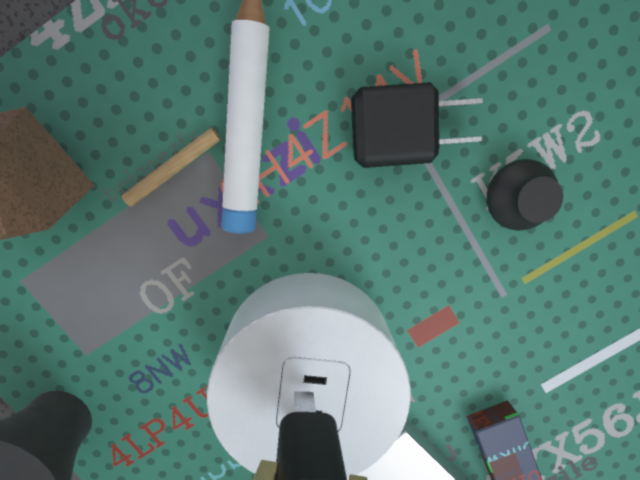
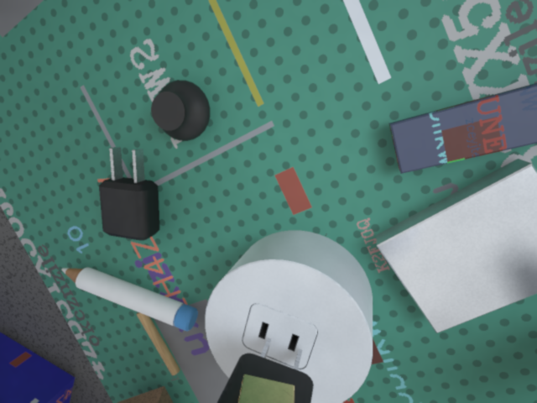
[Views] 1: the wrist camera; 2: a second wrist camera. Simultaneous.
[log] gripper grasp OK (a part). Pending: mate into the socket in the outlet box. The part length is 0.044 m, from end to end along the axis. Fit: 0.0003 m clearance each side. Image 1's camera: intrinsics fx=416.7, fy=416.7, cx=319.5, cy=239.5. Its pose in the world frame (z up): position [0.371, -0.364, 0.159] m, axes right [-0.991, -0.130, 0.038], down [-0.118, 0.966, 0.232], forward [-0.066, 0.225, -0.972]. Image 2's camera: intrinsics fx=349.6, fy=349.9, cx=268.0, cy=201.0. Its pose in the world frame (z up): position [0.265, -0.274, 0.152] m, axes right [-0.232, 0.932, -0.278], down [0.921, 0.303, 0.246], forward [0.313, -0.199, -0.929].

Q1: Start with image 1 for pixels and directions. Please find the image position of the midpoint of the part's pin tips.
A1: (301, 409)

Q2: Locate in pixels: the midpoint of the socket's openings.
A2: (312, 396)

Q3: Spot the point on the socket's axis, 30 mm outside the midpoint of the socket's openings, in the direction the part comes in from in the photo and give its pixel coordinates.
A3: (315, 464)

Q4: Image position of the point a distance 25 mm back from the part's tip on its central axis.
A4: (306, 469)

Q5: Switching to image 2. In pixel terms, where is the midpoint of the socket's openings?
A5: (278, 336)

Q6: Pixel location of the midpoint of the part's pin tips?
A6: (283, 349)

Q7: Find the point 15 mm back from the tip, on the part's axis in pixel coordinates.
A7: (275, 375)

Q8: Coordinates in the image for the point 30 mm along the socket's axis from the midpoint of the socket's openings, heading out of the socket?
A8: (254, 393)

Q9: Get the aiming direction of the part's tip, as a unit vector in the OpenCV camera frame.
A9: [0.24, -0.20, 0.95]

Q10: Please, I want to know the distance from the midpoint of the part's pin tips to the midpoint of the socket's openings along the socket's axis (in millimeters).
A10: 2.2 mm

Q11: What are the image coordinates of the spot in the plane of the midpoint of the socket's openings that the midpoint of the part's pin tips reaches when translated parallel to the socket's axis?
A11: (284, 346)

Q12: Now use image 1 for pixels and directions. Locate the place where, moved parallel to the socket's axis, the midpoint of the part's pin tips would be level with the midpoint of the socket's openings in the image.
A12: (301, 405)

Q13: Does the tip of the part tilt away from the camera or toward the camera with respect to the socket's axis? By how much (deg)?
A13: Toward, 2 degrees

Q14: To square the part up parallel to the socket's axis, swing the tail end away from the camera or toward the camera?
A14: Toward

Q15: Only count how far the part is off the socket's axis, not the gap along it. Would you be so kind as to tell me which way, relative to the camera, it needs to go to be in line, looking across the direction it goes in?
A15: Toward the camera

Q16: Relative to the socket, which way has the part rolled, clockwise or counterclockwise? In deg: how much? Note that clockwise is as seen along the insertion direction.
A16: Counterclockwise, 2 degrees

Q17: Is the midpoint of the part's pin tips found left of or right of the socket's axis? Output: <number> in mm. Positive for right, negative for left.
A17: -3.7

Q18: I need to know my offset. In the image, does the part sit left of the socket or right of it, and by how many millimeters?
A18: Left of it, 3.7 mm

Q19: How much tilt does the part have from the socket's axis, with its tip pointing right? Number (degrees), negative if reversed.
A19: -3

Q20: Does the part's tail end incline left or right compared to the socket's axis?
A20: Right
